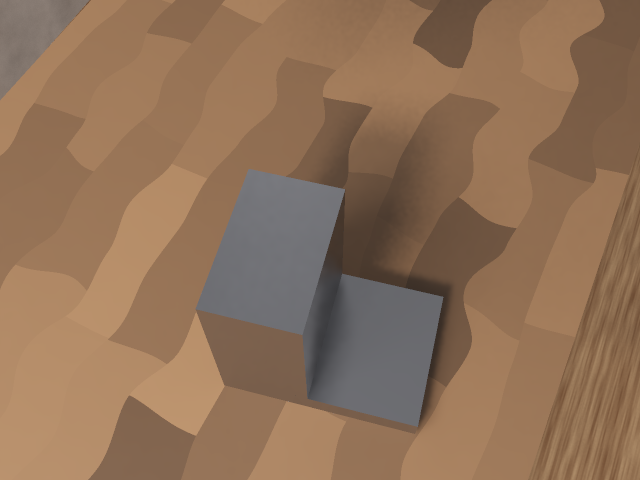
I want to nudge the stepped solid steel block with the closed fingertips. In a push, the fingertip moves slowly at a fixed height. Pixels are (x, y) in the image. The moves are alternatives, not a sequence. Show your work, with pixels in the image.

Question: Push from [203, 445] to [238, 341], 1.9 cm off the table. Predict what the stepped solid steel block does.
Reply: Center of mass: [295, 303]
Looking along the push, its line passes 1.9 cm left of the center of mass.
Pushing on the left turns it clockwise.
Answer: It slides, and turns clockwise by about 15° (seen from above).

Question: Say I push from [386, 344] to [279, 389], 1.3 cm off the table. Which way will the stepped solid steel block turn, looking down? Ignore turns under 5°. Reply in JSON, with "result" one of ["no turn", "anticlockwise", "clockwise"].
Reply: Center of mass: [295, 303]
Looking along the push, its line passes 2.3 cm left of the center of mass.
Pushing on the left turns it clockwise.
Answer: {"result": "clockwise"}

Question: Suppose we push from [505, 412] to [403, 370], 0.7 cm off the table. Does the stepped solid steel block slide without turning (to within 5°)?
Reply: Center of mass: [295, 303]
Looking along the push, its line passes 0.1 cm right of the center of mass.
That leaves almost no lever to turn it.
Answer: Yes

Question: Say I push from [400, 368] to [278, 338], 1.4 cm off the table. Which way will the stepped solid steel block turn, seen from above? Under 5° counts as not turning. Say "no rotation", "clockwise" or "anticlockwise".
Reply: Center of mass: [295, 303]
Looking along the push, its line passes 0.8 cm left of the center of mass.
Pushing on the left turns it clockwise.
Answer: clockwise
